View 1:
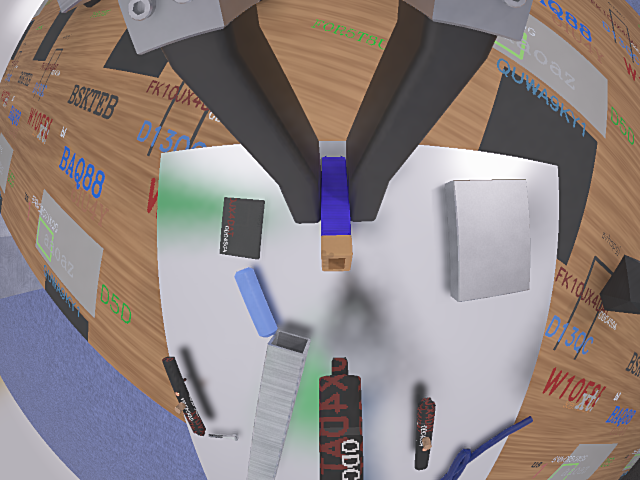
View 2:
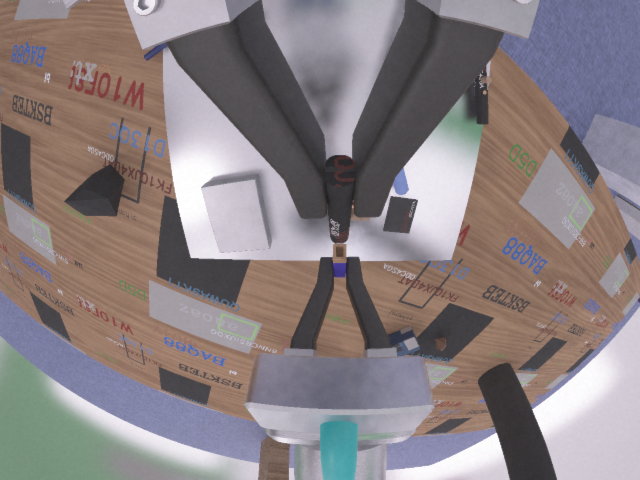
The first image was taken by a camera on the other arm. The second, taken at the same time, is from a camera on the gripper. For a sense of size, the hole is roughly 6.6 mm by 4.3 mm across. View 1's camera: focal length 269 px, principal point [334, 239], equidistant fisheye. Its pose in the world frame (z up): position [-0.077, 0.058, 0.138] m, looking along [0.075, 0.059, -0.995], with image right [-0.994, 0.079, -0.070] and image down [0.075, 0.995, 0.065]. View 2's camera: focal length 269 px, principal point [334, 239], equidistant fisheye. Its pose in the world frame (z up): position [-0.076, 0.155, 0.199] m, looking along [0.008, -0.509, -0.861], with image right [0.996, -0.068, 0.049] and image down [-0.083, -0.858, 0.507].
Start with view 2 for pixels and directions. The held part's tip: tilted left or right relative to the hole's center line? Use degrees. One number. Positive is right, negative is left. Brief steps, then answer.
Tip at [339, 235]
50 mm back along its center line: [339, 196]
If it were straight, that would be at [337, 172]
The difference has a component of 1.5 px right
At about 3.04 px/mm, that's 1.5 / 3.04 = 0.5 mm
Its tail end leans asin(0.5 / 50) = 1° that way, so its tip points left
So: -1
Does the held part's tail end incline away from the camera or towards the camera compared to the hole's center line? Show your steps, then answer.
If it were straight, the held part would be seen about 25° from end-on
It's seen about 15° from end-on
Its tail end leans 25 - 15 = 10° towards the camera, so its tip points away from the camera
So: towards
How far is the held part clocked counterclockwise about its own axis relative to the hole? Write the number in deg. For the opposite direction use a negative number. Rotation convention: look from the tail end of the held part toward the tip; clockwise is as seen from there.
3
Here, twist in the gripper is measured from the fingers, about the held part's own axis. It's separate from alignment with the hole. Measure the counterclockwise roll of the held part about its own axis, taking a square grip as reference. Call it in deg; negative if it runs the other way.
0
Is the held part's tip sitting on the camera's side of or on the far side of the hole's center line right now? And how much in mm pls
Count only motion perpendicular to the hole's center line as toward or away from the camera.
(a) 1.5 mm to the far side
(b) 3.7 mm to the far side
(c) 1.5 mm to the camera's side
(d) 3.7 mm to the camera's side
c
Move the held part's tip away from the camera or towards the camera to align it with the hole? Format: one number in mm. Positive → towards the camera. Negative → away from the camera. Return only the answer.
-1.5
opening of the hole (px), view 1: [336, 263]
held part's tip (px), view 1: [339, 360]
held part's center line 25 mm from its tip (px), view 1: [341, 468]
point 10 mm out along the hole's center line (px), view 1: [337, 299]
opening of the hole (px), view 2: [339, 251]
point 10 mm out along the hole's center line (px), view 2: [339, 244]
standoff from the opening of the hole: 25.4 mm
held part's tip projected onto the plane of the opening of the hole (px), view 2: [339, 253]
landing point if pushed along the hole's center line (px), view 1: [336, 261]
